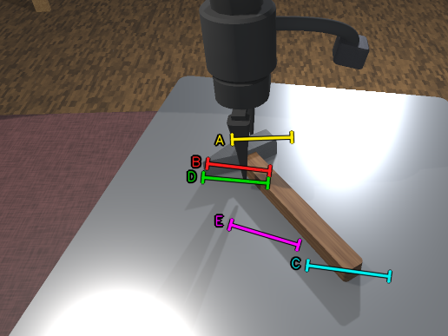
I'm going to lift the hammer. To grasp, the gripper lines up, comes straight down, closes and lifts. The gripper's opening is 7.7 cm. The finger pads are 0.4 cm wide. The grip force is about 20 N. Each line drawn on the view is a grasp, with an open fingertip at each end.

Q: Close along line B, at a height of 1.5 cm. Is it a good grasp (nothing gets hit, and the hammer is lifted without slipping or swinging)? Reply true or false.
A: false
